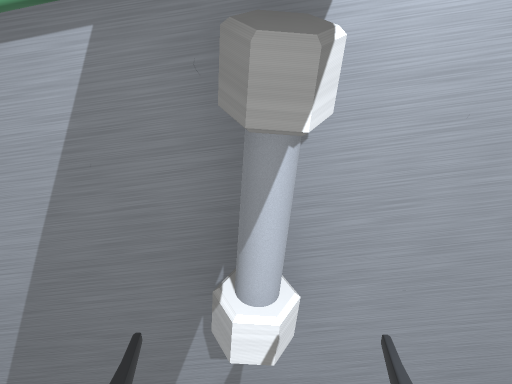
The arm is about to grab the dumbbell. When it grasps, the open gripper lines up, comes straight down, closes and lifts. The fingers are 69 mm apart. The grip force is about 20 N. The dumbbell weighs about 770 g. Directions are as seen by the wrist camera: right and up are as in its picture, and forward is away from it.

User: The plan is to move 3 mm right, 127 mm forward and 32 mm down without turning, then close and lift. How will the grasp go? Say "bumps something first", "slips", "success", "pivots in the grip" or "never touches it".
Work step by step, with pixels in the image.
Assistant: Open fingertips: (202, 321) and (323, 322)
Their height above the table: 18 mm
Way in: clear.
The fingers overlap it by 23 mm from their tips.
Width at the pads: 47 mm
Once gripped, the pads press on it head-on.
Weight: about 770 g
Center of mass: (264, 214), 78 mm horizontally from the middle of where it's gripped
That's more twist than the pads can resist.
Answer: pivots in the grip

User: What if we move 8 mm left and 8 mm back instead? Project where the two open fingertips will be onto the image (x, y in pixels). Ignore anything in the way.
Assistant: (103, 345) and (358, 347)

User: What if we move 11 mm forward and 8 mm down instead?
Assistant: (152, 348) and (372, 350)

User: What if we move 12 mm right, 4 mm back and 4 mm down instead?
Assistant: (181, 354) and (428, 356)

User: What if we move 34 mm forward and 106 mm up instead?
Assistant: (165, 16) and (354, 16)

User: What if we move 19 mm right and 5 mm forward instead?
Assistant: (209, 331) and (441, 333)

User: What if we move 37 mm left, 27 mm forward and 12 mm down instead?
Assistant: (55, 346) and (252, 347)
